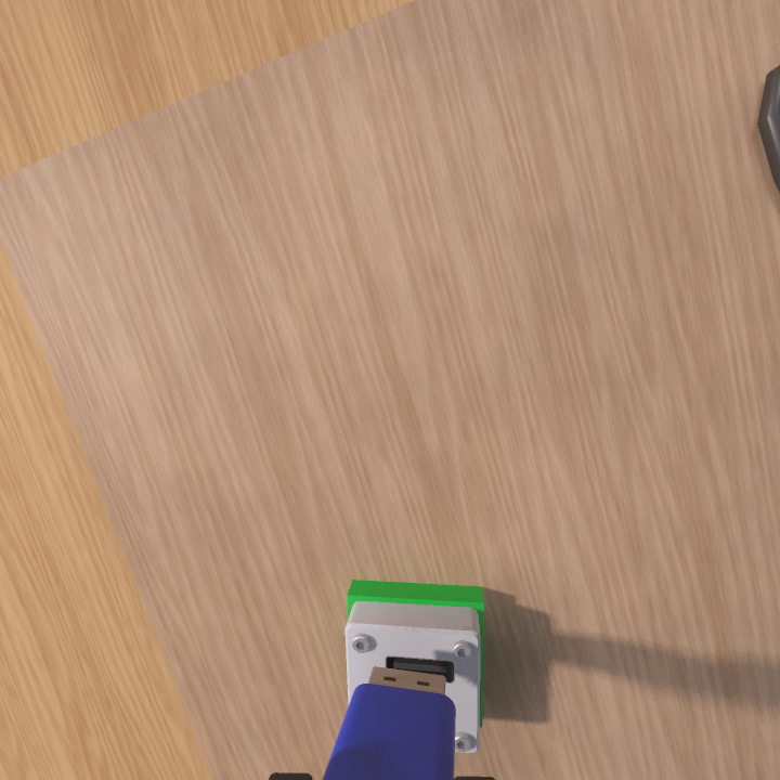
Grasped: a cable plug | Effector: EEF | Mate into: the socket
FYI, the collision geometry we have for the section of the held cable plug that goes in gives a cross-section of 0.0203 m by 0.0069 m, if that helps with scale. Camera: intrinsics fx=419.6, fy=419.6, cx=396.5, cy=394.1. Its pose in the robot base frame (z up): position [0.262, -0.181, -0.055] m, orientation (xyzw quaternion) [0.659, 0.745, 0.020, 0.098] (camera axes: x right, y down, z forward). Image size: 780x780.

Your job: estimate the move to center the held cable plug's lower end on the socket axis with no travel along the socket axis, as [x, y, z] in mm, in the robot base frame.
[7.5, 3.2, 0.0]

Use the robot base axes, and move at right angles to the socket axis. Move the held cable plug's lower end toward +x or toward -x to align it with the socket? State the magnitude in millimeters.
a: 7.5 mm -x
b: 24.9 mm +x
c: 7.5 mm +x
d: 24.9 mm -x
c

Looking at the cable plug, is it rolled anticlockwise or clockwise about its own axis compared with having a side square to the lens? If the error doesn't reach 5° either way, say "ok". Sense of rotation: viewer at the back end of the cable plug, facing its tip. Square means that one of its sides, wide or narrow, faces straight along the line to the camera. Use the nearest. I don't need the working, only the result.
Anticlockwise

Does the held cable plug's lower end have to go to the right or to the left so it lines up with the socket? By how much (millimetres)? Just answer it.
Right, 2.9 mm

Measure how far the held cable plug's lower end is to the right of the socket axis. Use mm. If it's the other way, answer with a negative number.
-2.9

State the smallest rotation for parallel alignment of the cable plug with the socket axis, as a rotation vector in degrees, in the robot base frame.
[-3, 6, 0]

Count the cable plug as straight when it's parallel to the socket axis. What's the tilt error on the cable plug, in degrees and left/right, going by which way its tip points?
3° right

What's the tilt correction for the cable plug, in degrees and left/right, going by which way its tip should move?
3° left

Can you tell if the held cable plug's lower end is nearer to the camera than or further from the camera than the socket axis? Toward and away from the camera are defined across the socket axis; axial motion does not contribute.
Nearer

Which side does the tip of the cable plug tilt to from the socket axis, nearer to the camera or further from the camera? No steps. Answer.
Further

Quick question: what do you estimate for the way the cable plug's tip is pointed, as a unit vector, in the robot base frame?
[0.11, 0.06, -0.99]
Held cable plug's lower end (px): [408, 682]
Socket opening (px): [419, 669]
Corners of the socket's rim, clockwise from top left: [386, 656], [453, 661], [453, 682], [386, 677]
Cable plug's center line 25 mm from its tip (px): [392, 765]
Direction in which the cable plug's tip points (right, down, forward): [0.16, -0.04, 0.99]
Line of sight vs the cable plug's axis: 38°
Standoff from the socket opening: 13.3 mm
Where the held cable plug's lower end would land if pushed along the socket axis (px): [412, 646]
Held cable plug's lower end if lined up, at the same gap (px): [416, 707]
